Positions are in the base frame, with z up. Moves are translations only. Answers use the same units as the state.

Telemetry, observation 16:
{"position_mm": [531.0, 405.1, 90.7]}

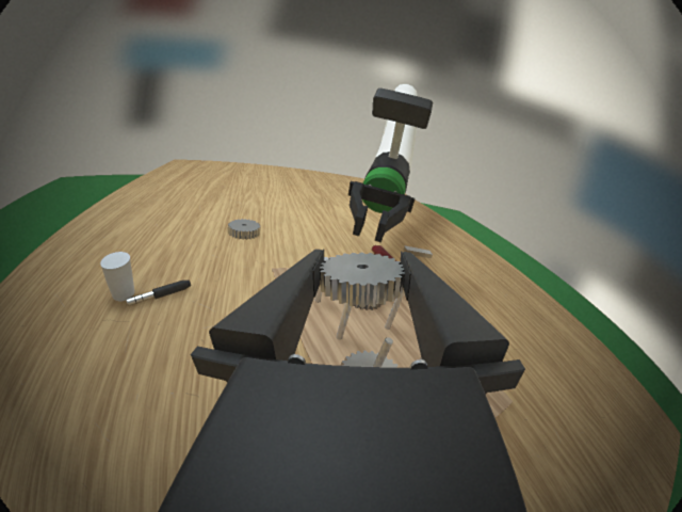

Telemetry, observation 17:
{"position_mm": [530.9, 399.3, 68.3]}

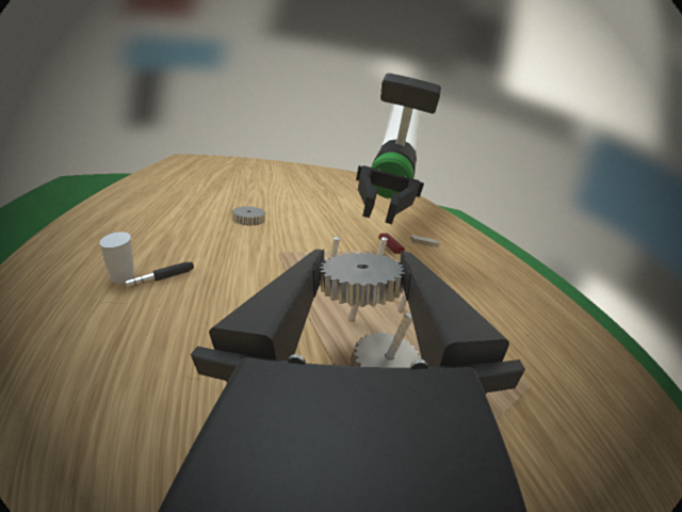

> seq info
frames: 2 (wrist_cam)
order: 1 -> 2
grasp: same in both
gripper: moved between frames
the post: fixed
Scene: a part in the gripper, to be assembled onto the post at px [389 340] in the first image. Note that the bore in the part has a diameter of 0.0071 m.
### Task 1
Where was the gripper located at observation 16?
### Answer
[531.0, 405.1, 90.7]
